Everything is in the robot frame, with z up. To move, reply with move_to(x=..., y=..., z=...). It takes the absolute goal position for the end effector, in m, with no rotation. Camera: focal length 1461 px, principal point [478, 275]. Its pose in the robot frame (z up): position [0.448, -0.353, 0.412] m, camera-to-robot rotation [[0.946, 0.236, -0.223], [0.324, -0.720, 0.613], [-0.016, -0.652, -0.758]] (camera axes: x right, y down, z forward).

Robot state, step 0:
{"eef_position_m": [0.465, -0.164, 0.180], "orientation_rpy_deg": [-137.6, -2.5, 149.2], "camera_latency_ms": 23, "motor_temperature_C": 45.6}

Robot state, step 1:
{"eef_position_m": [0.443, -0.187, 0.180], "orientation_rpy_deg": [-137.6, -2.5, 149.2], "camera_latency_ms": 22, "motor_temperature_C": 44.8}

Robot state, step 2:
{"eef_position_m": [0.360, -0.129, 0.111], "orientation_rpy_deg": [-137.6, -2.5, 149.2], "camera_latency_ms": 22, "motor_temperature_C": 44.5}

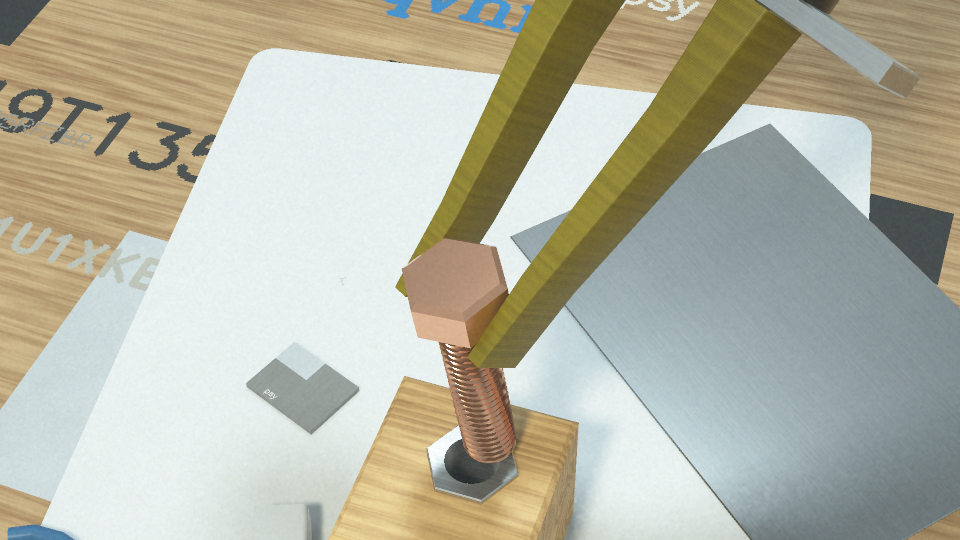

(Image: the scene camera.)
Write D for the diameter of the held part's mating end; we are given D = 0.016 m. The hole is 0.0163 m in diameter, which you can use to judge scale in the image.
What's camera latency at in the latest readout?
22 ms
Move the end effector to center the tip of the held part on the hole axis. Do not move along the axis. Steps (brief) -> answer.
Now at [0.360, -0.129, 0.111]
Move by [-0.003, -0.007, 0.000]
x: 0.360 - 0.003 = 0.357
y: -0.129 - 0.007 = -0.136
z: 0.111 + 0.000 = 0.111
=> move_to(x=0.357, y=-0.136, z=0.111)
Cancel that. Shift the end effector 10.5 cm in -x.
move_to(x=0.255, y=-0.129, z=0.111)
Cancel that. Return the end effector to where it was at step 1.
move_to(x=0.443, y=-0.187, z=0.180)
